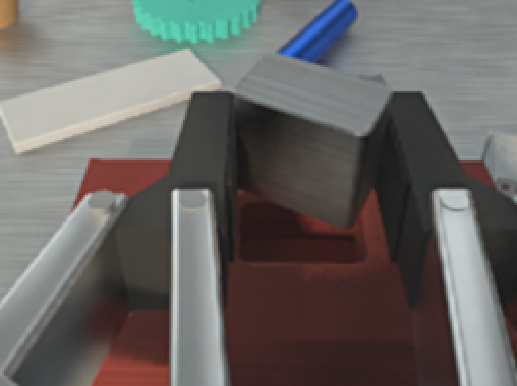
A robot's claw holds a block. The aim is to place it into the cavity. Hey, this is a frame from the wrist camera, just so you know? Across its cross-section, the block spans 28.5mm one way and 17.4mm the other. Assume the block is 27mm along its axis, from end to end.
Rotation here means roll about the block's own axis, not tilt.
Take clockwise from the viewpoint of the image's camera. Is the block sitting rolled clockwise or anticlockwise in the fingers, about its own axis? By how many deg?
27° clockwise
